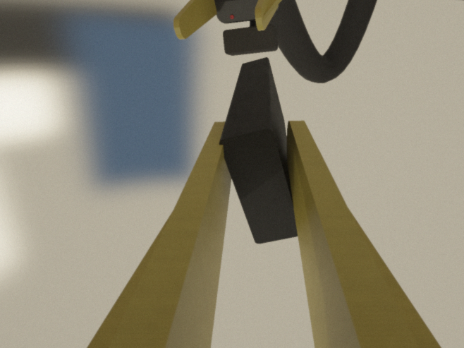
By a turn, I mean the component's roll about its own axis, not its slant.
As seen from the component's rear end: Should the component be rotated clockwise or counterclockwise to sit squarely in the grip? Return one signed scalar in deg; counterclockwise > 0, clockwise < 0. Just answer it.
-14

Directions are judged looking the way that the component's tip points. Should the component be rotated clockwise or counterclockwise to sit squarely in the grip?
clockwise

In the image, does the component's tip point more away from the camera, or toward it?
away
